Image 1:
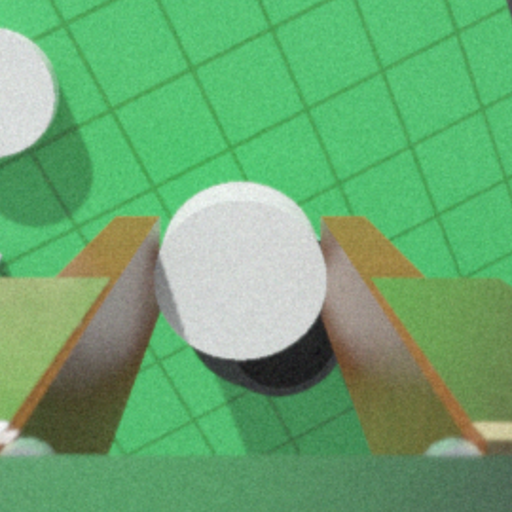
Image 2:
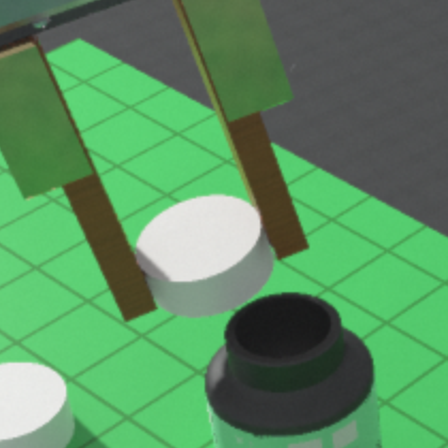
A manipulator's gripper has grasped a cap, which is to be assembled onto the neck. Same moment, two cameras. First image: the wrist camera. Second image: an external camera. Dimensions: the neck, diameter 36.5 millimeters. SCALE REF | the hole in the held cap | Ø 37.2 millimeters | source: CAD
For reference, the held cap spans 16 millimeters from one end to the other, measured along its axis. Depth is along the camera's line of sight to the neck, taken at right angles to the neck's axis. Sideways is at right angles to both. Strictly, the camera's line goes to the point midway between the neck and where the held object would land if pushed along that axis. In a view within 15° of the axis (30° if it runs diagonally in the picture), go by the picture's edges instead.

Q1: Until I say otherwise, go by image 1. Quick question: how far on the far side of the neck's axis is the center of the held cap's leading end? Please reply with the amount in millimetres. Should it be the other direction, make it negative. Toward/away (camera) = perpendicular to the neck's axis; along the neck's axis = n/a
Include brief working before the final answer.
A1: Image 1: leading end at (240, 257), neck at (286, 340)
Image 2: leading end at (213, 273), neck at (283, 326)
Let g be the gap along the axis, d the offset away from image 1's camera, and s the offset to the right in image 1
s ≈ -0.5 mm
In image 1 it looks -23.7 mm out along the axis: 0.51 g + 0.86 d = -23.7
In image 2 it looks 20.1 mm out along the axis: 0.77 g - 0.5 d + 0.39 s = 20.1
Solving: g = 6.1 mm, d = -31.2 mm
=> -31.2

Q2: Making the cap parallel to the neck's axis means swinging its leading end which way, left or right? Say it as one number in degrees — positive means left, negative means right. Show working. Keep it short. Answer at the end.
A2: Leading end at (240, 257)
10 mm back along its center line: (240, 273)
If it were straight, that would be at (247, 271)
The difference has a component of 7.1 px left
At about 4.18 px/mm, that's 7.1 / 4.18 = 1.7 mm
Its rear end leans asin(1.7 / 10) = 10° that way, so its leading end points right
=> 10
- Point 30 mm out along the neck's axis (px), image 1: (317, 399)
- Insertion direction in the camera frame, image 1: [-0.17, -0.27, 0.95]
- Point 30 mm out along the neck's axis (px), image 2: (272, 251)
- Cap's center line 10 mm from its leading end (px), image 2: (203, 251)
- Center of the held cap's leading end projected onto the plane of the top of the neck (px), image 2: (215, 288)
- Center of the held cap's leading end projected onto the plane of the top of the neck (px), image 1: (236, 250)
